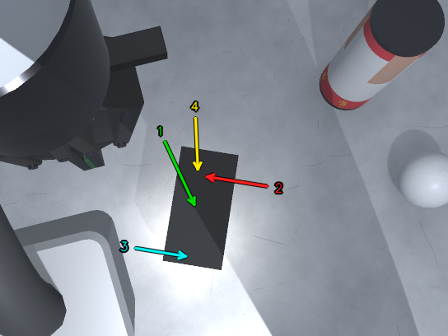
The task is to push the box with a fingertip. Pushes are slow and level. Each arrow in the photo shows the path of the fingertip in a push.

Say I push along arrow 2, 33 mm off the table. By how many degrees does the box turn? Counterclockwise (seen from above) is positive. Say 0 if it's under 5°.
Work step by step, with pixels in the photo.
The push goes from [267, 186] to [207, 176].
In the photo, it goes mostly left.
The center of mass is at [199, 212].
The push's line passes above the center of mass.
Pushing left, above the center of mass, turns it counterclockwise.
Answer: 46
